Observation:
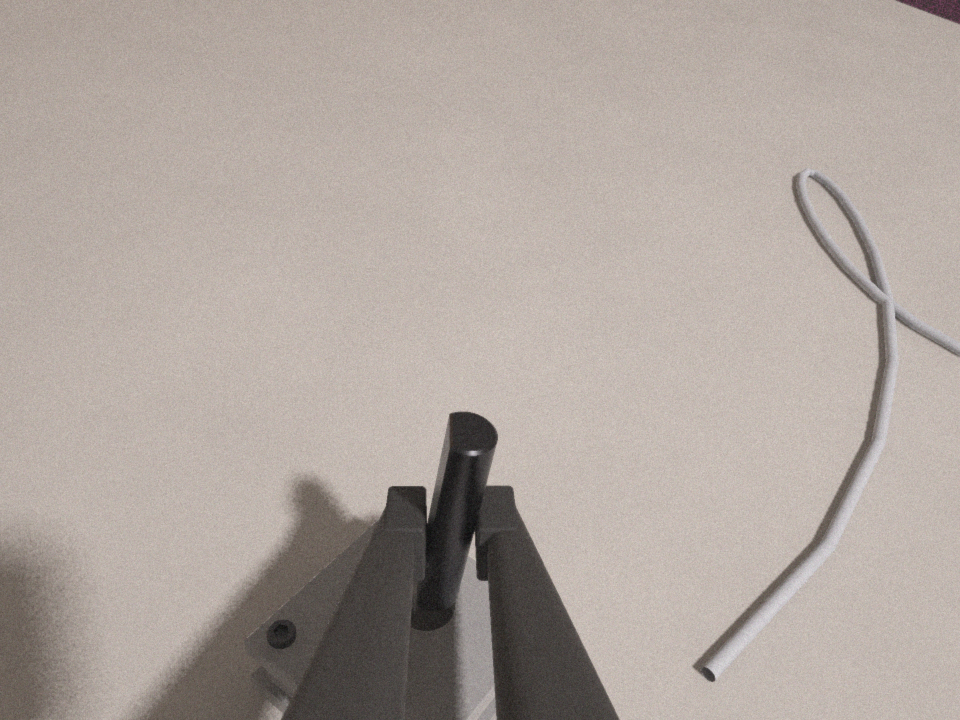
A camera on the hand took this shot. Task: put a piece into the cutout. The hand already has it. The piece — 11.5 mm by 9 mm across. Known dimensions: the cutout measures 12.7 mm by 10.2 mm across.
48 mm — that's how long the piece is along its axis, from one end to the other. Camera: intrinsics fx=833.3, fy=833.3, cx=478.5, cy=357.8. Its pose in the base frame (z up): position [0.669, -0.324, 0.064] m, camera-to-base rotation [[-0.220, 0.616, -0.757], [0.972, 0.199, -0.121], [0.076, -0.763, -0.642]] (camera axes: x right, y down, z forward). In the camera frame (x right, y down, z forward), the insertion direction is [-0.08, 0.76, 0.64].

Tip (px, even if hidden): (431, 589)
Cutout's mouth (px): (426, 605)
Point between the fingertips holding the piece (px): (450, 509)
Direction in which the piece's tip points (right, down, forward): [-0.17, 0.78, 0.61]
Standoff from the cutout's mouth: 4 mm
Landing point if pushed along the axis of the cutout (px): (431, 600)
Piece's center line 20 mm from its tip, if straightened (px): (435, 532)

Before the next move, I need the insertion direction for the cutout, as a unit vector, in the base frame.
[0.00, 0.00, -1.00]

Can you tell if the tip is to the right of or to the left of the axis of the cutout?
Right

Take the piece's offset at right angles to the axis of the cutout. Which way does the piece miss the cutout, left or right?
right

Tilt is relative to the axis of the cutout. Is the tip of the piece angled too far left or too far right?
Too far left

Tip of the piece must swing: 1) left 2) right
2

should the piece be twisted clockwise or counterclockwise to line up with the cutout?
clockwise

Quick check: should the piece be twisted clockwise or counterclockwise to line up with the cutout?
clockwise

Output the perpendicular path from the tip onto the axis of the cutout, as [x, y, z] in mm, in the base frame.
[1.5, -0.7, 0.0]

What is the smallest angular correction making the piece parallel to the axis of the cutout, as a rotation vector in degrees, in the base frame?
[5, 3, 0]

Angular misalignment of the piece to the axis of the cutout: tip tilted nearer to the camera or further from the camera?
Nearer

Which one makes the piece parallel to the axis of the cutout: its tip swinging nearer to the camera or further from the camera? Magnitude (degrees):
2° further

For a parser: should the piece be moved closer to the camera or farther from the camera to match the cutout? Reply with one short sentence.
It should be moved closer to the camera.

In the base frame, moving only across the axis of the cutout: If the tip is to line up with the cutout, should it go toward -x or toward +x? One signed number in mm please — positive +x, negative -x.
2

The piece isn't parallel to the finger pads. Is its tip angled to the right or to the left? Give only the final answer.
Left
